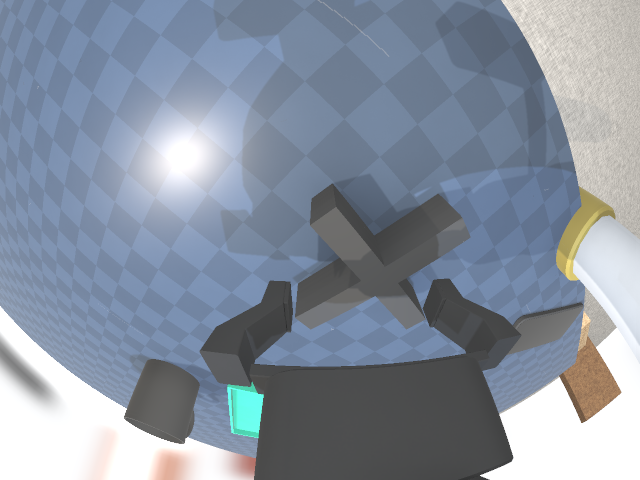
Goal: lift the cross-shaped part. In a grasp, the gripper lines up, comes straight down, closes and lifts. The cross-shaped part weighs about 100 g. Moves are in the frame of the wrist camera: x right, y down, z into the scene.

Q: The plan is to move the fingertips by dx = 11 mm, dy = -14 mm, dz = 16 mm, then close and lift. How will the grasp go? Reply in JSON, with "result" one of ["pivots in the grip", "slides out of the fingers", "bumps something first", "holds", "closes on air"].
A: {"result": "holds"}
